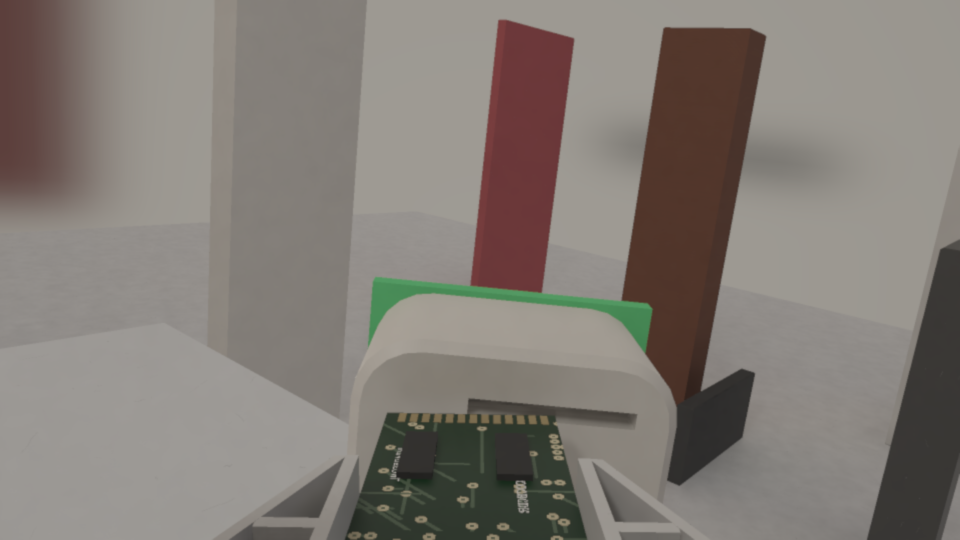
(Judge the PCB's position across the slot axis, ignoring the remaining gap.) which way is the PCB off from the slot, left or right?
left
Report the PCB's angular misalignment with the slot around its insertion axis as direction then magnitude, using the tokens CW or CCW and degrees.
CCW 5
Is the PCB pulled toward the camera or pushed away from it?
pulled
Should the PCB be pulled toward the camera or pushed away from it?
pushed
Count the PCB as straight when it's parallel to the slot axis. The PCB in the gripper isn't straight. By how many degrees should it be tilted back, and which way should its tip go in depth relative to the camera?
2°, tip toward the camera
